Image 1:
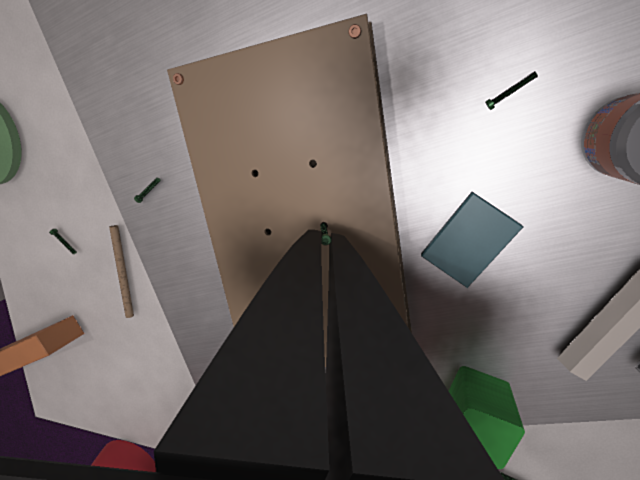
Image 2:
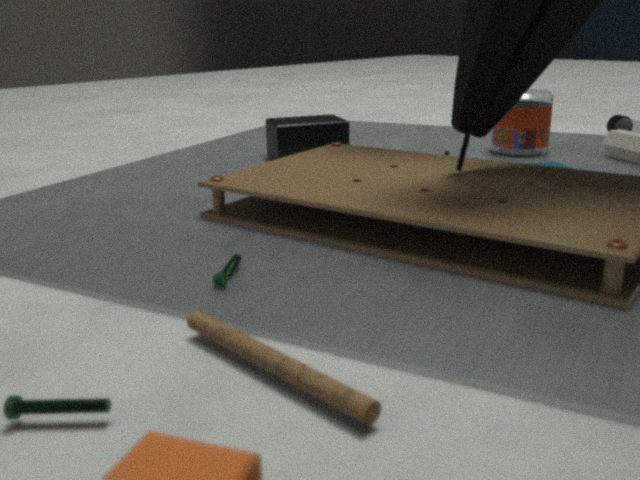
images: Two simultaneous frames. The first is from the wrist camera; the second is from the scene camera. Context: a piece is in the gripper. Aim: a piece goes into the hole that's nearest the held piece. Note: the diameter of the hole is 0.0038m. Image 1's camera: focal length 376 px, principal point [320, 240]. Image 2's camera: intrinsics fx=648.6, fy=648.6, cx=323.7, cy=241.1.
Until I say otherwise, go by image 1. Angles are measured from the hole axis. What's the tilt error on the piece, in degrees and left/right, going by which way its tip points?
17° left
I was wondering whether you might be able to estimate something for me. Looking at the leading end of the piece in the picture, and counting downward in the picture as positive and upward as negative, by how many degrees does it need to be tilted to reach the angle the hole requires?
+2°
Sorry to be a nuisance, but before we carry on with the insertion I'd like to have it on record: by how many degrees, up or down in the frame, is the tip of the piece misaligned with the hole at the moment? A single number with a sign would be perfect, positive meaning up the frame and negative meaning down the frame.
+2°
